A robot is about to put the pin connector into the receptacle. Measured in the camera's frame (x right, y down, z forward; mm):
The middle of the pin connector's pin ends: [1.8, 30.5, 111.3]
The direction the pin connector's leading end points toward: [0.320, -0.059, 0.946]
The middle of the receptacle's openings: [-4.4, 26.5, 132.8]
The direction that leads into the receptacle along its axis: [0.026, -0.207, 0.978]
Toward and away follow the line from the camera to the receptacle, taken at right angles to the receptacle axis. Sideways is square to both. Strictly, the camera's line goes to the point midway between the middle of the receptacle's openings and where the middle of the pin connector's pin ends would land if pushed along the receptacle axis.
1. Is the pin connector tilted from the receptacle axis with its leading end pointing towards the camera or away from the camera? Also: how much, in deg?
away, 6.9°

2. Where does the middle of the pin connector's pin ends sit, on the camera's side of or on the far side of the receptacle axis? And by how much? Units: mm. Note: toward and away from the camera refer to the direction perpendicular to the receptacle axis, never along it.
camera's side, 1 mm

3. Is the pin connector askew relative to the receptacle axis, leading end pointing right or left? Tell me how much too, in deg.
right, 17.8°

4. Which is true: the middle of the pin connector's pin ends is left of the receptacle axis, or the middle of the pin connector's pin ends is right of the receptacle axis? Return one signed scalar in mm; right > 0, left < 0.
7
